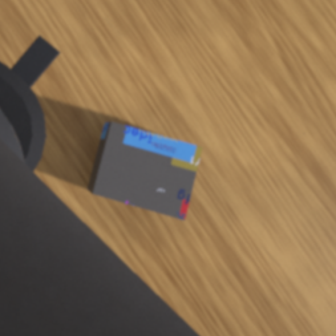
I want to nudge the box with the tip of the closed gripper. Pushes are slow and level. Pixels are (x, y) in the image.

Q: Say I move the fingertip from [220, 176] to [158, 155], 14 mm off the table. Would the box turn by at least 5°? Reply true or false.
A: true
